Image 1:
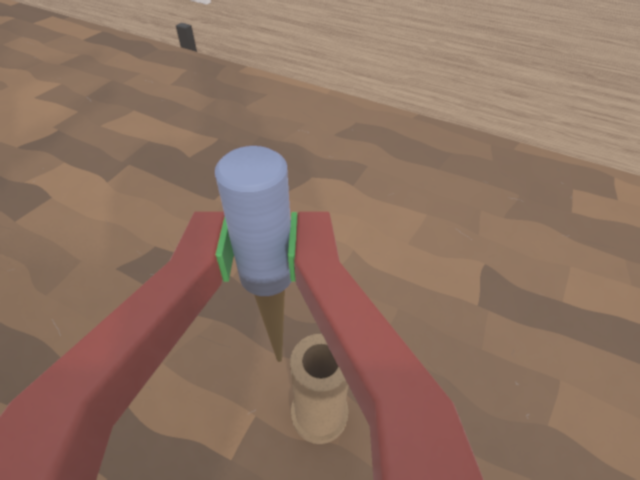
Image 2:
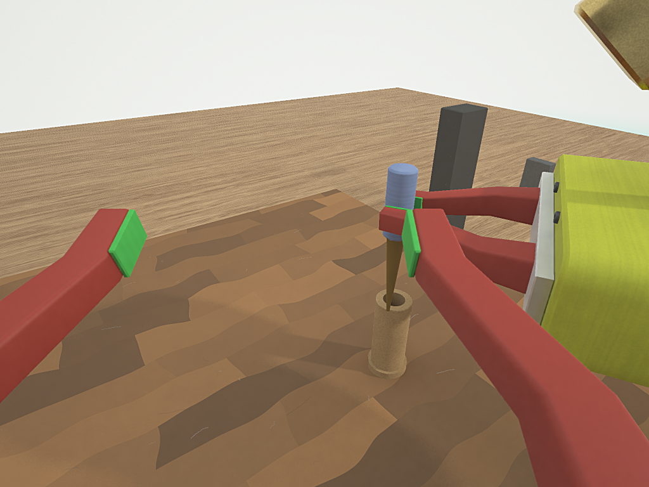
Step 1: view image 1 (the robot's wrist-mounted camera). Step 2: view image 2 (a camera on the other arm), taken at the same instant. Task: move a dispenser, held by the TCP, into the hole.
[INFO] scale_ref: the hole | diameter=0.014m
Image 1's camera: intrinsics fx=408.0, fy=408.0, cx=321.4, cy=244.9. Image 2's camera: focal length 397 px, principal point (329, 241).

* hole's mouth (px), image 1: (320, 360)
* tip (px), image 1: (279, 359)
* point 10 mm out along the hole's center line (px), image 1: (321, 348)
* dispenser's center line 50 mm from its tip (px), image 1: (267, 277)
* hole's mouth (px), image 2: (394, 299)
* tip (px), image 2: (387, 310)
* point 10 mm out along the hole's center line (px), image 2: (395, 286)
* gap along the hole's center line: 2.6 mm
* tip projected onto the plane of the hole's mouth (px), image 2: (387, 313)
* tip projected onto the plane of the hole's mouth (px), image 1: (279, 362)
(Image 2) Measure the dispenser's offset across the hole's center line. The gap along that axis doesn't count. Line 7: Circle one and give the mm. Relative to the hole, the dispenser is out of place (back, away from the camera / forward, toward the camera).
Forward, toward the camera, 15.0 mm
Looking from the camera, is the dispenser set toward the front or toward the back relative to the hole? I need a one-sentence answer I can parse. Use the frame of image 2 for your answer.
It is set toward the front.
